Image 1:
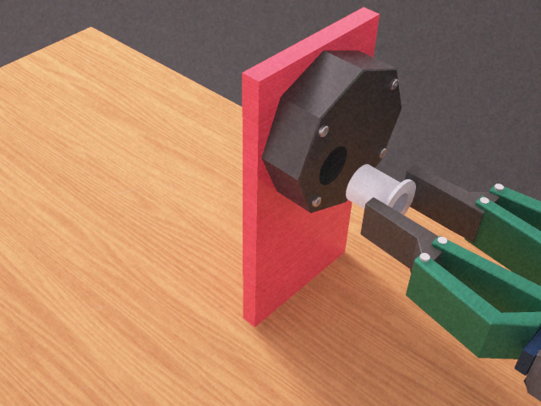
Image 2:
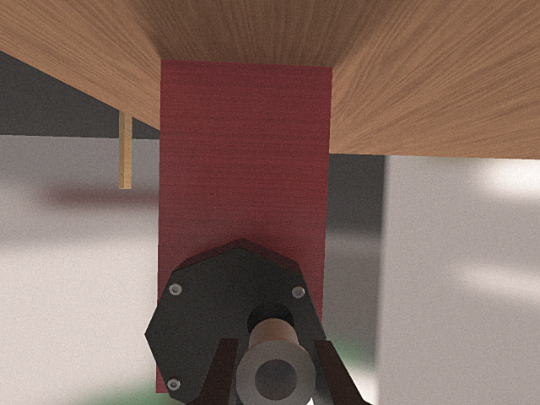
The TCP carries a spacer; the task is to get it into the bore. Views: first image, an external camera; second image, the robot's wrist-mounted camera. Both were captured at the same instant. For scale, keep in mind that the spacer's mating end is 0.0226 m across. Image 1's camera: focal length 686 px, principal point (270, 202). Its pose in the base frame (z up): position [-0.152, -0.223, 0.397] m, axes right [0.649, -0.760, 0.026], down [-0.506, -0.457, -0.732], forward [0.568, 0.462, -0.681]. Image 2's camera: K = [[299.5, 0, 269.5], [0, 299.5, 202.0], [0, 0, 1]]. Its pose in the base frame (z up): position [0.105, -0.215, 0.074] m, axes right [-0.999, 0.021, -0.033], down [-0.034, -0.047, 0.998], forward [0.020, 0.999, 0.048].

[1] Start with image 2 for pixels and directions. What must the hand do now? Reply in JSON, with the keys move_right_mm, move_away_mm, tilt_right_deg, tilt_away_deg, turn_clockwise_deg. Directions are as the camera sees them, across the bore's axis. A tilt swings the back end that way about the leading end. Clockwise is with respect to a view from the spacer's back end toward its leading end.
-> {"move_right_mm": -0.8, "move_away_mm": 0.3, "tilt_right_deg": 0, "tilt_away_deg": 0, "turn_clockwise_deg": 0}
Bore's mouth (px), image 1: (333, 165)
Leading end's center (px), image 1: (358, 182)
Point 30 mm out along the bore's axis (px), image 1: (375, 190)
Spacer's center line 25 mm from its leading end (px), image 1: (395, 203)
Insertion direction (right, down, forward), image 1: [-0.73, -0.48, 0.49]
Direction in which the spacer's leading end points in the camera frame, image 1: [-0.73, -0.48, 0.49]
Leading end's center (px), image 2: (273, 342)
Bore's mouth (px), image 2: (270, 324)
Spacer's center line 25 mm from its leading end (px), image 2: (275, 375)
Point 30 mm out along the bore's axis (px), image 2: (272, 356)
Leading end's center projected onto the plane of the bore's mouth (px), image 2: (272, 323)
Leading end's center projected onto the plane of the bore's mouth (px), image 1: (332, 166)
